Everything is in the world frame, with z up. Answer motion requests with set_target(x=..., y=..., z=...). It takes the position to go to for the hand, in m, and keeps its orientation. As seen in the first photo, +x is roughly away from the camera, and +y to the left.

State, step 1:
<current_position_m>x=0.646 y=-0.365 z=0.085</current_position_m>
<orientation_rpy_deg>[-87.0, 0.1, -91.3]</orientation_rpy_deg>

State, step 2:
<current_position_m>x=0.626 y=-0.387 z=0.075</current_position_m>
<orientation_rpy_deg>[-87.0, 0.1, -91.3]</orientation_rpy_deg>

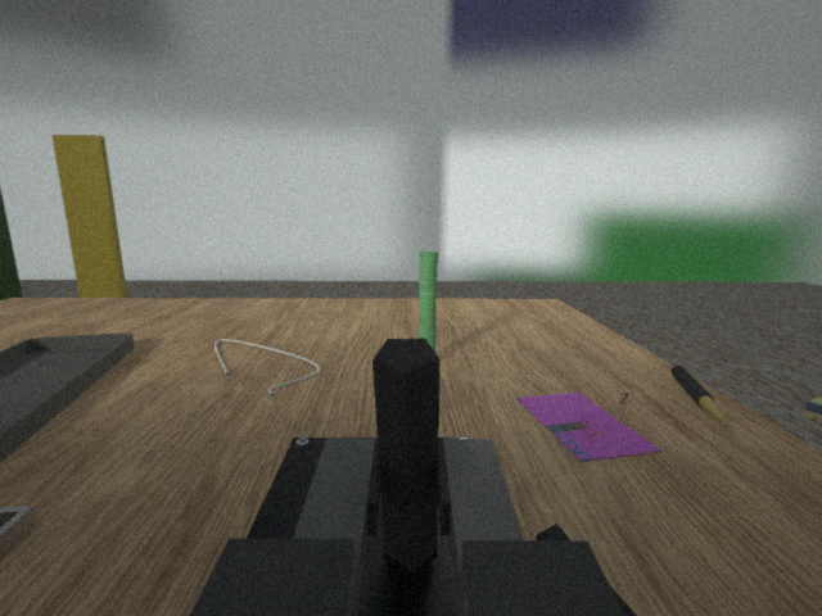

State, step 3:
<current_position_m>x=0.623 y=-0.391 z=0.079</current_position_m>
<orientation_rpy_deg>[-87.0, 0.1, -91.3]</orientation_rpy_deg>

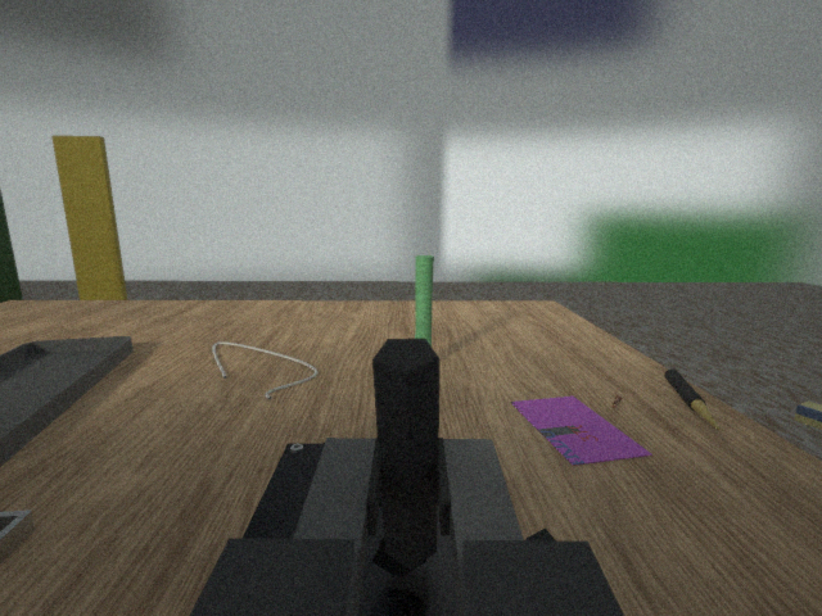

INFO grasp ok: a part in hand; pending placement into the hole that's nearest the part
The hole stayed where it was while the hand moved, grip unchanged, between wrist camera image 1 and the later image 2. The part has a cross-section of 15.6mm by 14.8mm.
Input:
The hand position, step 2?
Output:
x=0.626 y=-0.387 z=0.075

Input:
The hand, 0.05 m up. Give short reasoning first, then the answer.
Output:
Now at x=0.623 y=-0.391 z=0.079
Move by x=0.000 y=0.000 z=0.050
x: 0.623 + 0.000 = 0.623
y: -0.391 + 0.000 = -0.391
z: 0.079 + 0.050 = 0.129
Final answer: set_target(x=0.623, y=-0.391, z=0.129)

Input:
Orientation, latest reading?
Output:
[-87.0, 0.1, -91.3]
